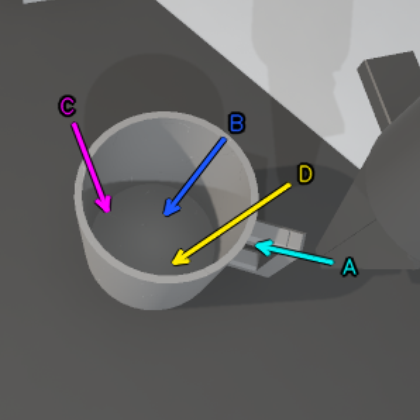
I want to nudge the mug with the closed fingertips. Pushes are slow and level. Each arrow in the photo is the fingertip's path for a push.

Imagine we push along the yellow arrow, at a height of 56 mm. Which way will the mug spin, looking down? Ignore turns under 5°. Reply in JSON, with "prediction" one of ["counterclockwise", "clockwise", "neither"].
{"prediction": "clockwise"}
